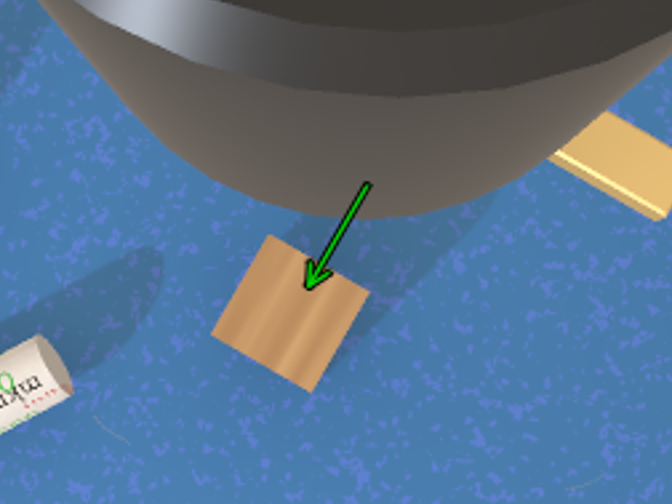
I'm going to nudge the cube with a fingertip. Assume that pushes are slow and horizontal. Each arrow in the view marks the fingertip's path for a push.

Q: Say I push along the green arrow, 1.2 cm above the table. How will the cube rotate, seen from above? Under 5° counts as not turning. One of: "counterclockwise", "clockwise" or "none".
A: none

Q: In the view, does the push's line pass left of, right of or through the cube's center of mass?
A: Through it

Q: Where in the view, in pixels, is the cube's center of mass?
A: (292, 315)

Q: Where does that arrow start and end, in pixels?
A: From (367, 185) to (309, 285)
